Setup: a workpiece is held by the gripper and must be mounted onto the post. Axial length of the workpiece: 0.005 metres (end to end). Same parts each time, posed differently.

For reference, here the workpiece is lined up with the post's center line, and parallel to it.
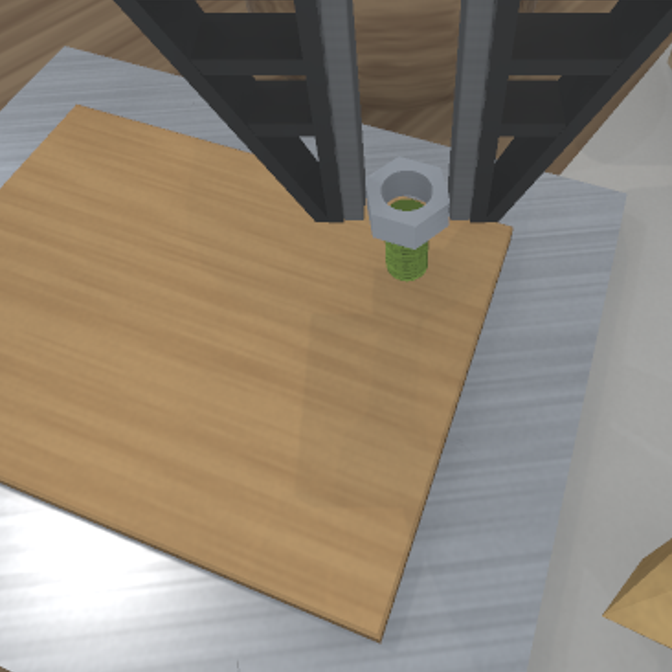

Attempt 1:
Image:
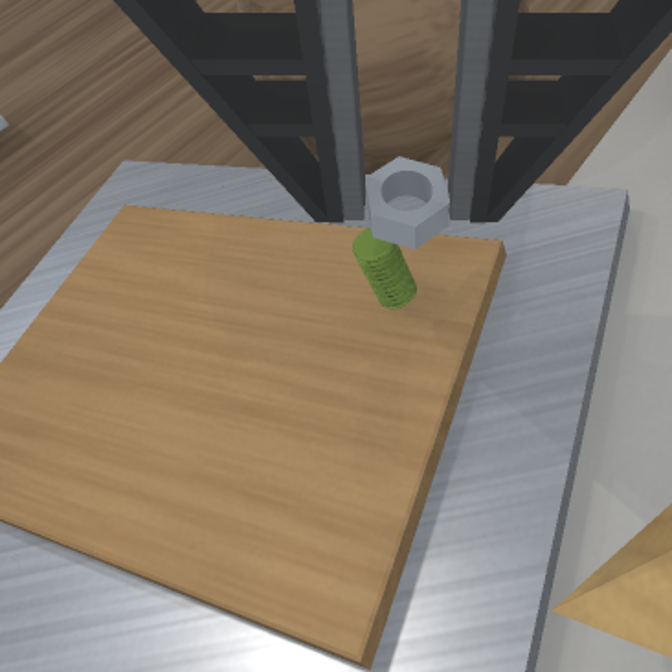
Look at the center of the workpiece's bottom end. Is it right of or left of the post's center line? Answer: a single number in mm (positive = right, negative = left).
5.5
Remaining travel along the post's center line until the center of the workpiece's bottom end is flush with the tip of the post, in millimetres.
3.4 mm

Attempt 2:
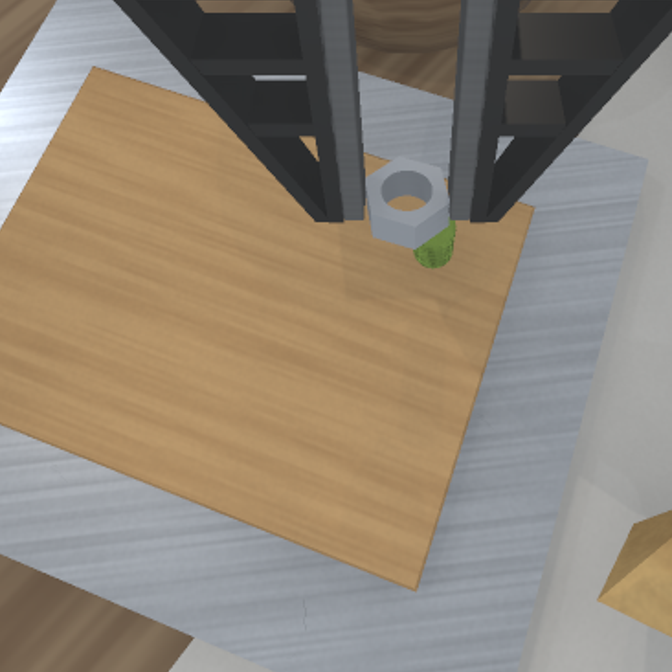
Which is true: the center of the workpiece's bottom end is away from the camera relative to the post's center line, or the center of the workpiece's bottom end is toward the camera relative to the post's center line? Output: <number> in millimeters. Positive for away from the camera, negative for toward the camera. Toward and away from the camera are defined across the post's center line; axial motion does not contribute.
0.2
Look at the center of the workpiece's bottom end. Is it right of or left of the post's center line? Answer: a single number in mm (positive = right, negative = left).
-3.5
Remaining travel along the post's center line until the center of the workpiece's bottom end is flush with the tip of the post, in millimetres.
4.3 mm

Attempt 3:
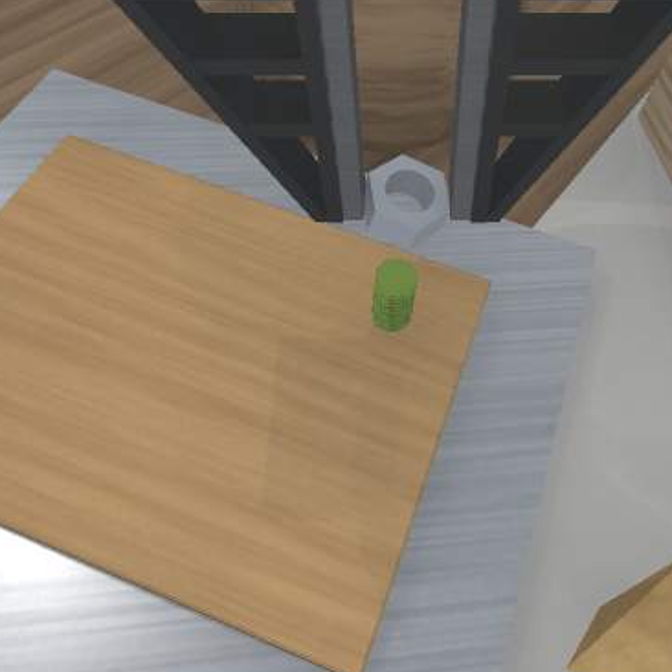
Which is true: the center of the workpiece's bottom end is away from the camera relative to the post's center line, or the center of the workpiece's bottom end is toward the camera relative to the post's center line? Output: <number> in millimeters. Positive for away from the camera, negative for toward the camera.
3.5
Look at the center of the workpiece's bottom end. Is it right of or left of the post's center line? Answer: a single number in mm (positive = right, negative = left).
-0.6
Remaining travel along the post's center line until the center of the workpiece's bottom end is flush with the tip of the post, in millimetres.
9.6 mm

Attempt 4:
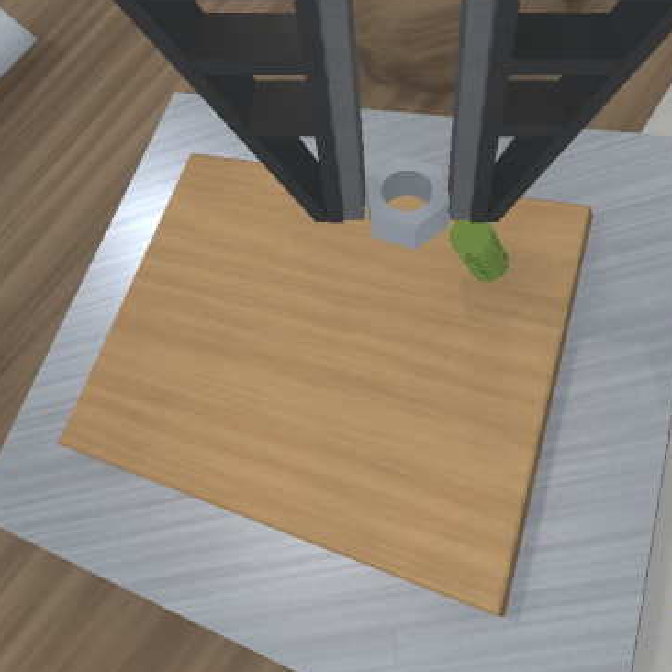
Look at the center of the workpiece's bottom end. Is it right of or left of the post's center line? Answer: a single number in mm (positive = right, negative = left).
-6.3
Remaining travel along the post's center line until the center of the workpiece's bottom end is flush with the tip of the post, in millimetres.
7.9 mm

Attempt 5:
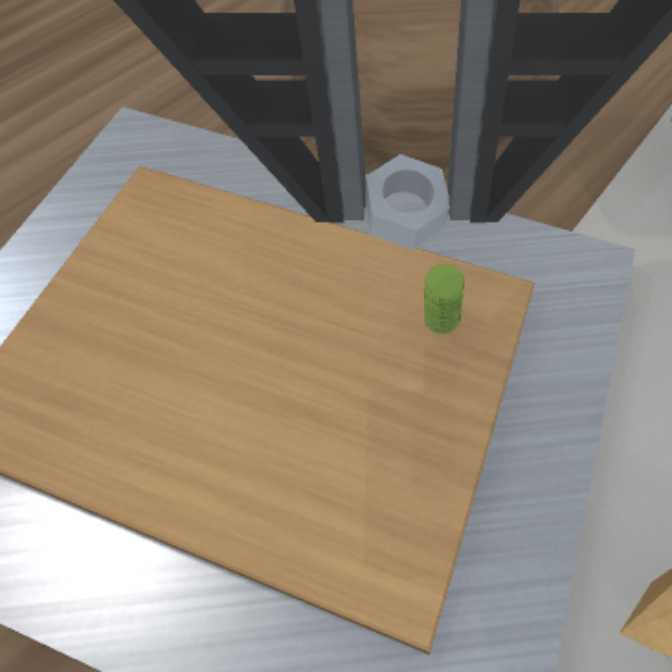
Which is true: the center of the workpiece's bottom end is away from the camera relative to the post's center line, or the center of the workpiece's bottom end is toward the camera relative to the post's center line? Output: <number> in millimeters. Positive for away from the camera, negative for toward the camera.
-0.5
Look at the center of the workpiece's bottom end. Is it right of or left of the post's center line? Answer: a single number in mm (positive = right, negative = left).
-5.9
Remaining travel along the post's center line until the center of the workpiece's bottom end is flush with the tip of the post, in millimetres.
16.8 mm

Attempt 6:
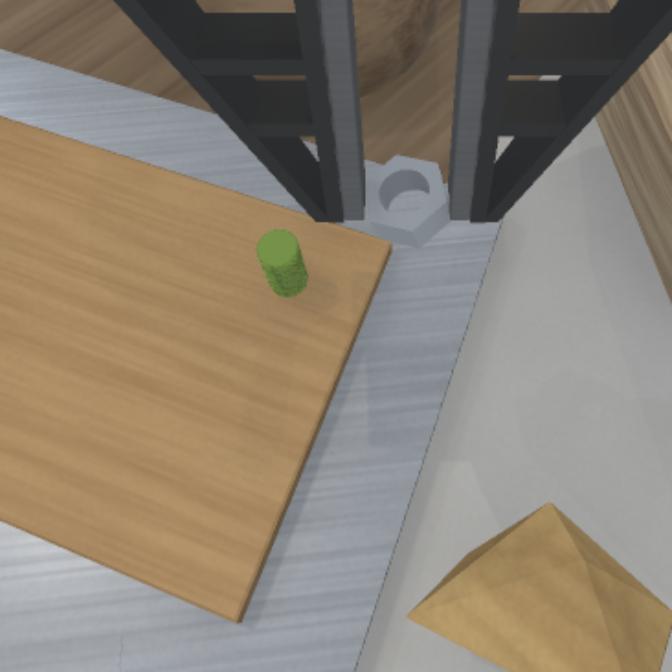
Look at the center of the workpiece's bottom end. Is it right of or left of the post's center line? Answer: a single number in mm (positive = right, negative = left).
18.3
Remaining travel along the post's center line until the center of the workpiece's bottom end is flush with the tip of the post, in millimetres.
9.3 mm

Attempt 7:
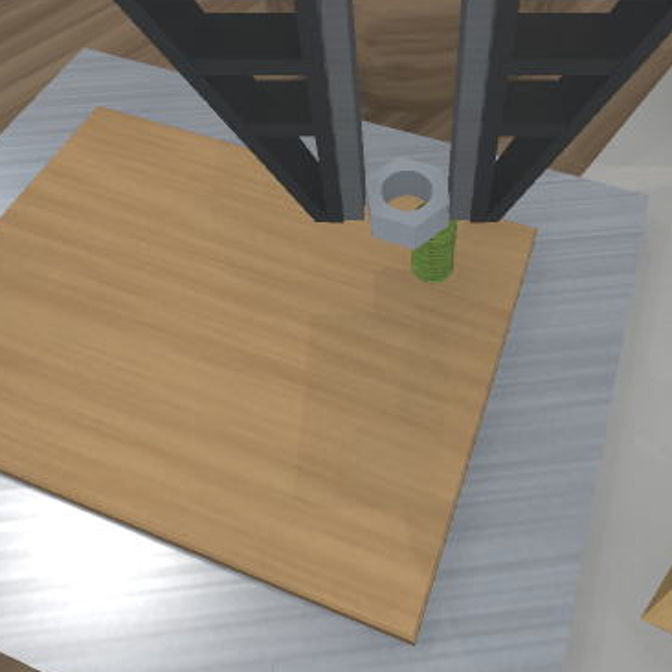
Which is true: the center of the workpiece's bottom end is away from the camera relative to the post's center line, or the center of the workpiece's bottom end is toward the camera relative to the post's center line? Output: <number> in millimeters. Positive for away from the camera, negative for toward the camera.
0.1
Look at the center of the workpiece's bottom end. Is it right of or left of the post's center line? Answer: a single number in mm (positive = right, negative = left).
-3.6
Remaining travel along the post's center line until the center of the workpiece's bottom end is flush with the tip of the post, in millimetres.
0.4 mm
